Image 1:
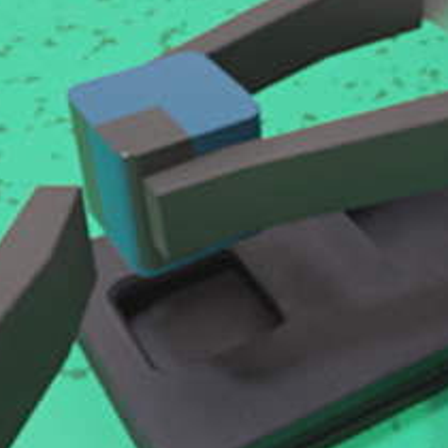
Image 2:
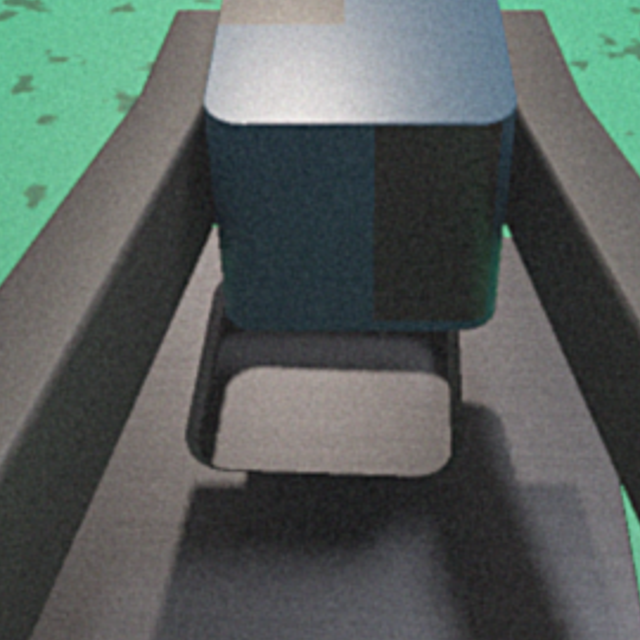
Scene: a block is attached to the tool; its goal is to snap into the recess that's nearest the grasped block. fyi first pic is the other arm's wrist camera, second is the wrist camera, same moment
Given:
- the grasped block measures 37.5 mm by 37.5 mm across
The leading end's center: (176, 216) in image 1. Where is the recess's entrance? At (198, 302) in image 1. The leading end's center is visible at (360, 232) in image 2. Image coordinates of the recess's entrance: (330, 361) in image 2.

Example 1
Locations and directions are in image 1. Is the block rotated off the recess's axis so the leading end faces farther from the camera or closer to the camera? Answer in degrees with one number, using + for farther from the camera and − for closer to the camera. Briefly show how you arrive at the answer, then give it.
If it were straight, the block would be seen about 52° from end-on
It's seen about 53° from end-on
Its top leans 53 - 52 = 1° farther from the camera, so its leading end points closer to the camera
=> -1

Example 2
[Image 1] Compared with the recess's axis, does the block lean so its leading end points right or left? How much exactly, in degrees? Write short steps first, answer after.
Leading end at (176, 216)
30 mm back along its center line: (165, 120)
If it were straight, that would be at (161, 121)
The difference has a component of 3.8 px right
At about 4.13 px/mm, that's 3.8 / 4.13 = 0.9 mm
Its top leans asin(0.9 / 30) = 2° that way, so its leading end points left
=> 2 degrees left

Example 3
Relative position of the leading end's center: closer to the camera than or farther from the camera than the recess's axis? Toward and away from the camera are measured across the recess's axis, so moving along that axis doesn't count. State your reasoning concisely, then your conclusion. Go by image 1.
Image 1: leading end at (176, 216), recess at (198, 302)
Image 2: leading end at (360, 232), recess at (330, 361)
Let g be the gap along the axis, d the offset away from image 1's camera, and s the offset to the right in image 1
s ≈ -2.0 mm
In image 1 it looks 23.2 mm out along the axis: 0.73 g + 0.68 d = 23.2
In image 2 it looks 4.9 mm across the axis (right is positive): 0.92 d - 0.4 s = 4.9
Solving: g = 27.6 mm, d = 4.5 mm
=> farther

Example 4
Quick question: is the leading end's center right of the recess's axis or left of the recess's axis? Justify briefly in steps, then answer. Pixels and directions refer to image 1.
Leading end at (176, 216), recess at (198, 302)
Gap along the axis ≈ 27.6 mm
Pushed straight in, it lands at (189, 292)
Its miss has a component of 7.4 px left
Scale that way ≈ 3.61 px/mm
Offset = 7.4 / 3.61 = 2.0 mm
=> left
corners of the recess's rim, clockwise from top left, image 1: (107, 288), (228, 240), (292, 316), (162, 373)
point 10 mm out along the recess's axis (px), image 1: (193, 275)
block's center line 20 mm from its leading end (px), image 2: (360, 127)
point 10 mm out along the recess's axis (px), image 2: (329, 317)
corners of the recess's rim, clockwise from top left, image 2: (227, 272), (447, 278), (453, 468), (191, 459)
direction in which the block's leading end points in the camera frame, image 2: [0.00, 0.82, 0.57]
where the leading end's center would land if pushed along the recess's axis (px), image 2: (360, 360)

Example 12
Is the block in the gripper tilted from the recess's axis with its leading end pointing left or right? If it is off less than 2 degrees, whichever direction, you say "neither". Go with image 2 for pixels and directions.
neither
